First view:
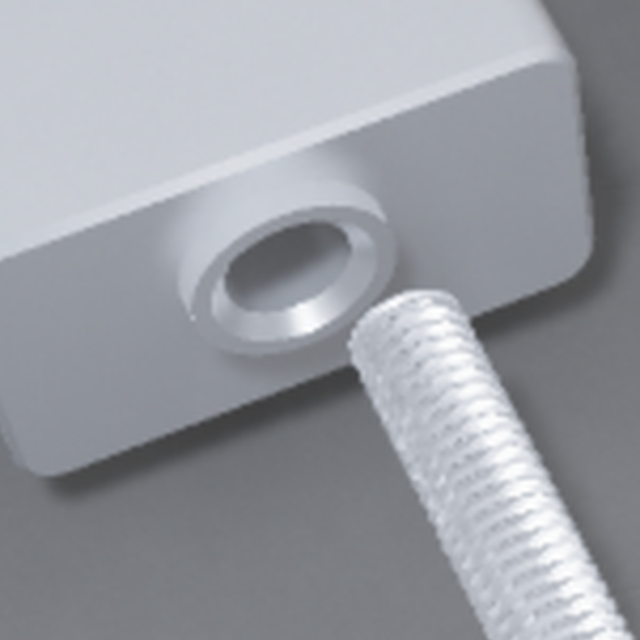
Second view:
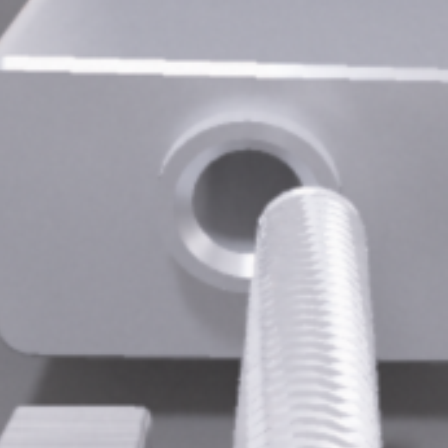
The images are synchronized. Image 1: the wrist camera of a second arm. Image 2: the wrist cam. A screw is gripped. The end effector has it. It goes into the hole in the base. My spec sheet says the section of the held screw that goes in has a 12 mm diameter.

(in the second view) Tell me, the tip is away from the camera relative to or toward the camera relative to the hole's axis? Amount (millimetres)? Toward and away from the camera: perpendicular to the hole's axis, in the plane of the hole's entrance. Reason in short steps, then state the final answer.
The second view: tip at [311, 235], hole at [248, 209]
The first view: tip at [403, 327], hole at [295, 281]
Let g be the gap along the axis, d the offset away from the second view's camera, and s the offset to the right in the second view
s ≈ 7.1 mm
In the second view it looks 1.9 mm out along the axis: 0.4 g + 0.92 d - 0.05 s = 1.9
In the first view it looks 8.5 mm out along the axis: 0.8 g + 0.59 d + 0.11 s = 8.5
Solving: g = 11.5 mm, d = -2.6 mm
=> 2.6 mm toward

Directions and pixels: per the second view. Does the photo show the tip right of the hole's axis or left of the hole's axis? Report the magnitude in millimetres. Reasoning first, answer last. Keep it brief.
Tip at [311, 235], hole at [248, 209]
Gap along the axis ≈ 11.4 mm
Pushed straight in, it lands at [311, 195]
Its miss has a component of 62.2 px right
Scale that way ≈ 8.7 px/mm
Offset = 62.2 / 8.7 = 7.1 mm
=> 7.1 mm right
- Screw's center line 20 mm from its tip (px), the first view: [482, 483]
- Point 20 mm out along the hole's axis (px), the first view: [368, 432]
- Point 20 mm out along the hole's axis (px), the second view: [239, 286]
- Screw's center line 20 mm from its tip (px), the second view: [309, 322]
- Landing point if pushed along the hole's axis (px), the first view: [361, 243]
